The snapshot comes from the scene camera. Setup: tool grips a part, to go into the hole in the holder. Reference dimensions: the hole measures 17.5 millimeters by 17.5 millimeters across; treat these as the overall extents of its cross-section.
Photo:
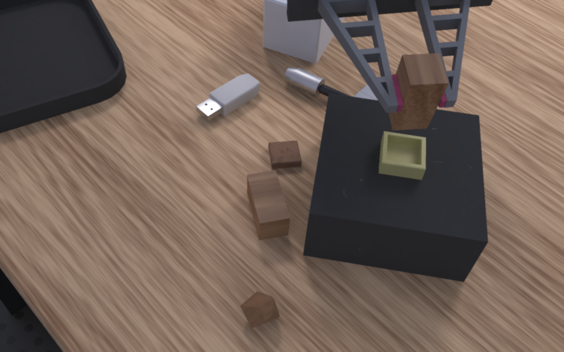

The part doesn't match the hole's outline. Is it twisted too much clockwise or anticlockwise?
anticlockwise
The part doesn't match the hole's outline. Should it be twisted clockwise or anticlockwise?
clockwise
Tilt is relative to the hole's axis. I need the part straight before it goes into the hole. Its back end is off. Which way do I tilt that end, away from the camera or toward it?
Away from the camera.
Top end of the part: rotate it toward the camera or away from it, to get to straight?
Away
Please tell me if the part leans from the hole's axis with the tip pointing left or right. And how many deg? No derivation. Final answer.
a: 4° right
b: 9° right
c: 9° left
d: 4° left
d
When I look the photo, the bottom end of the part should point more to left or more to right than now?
right
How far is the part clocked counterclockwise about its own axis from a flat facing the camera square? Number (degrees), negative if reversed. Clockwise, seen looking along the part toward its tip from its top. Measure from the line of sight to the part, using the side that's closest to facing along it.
30
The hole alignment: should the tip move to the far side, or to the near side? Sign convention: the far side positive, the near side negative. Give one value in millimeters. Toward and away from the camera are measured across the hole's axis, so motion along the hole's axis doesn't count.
4.4
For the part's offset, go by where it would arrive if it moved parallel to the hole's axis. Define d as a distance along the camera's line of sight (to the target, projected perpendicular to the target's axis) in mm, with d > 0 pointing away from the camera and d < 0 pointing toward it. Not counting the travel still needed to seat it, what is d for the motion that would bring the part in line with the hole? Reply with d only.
4.4
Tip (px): (406, 115)
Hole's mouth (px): (404, 149)
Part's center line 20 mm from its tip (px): (417, 88)
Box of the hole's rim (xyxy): [386, 134, 421, 165]
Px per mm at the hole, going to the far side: 1.4
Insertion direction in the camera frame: [-0.05, 0.62, 0.78]
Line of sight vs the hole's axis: 44°
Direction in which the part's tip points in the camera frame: [-0.06, 0.50, 0.87]
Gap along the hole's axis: 27.3 mm
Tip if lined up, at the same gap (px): (416, 111)
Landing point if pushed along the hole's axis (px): (394, 153)
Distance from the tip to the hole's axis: 6.0 mm
